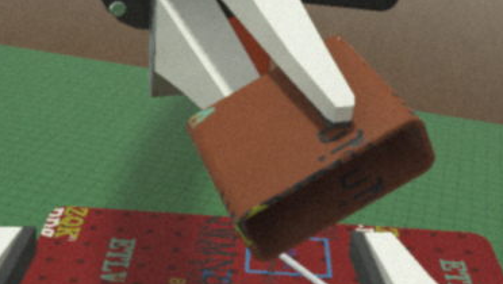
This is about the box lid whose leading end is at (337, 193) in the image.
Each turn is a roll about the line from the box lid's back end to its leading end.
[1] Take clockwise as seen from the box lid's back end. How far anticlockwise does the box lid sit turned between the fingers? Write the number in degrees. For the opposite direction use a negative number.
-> -29
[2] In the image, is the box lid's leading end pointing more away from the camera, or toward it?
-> toward
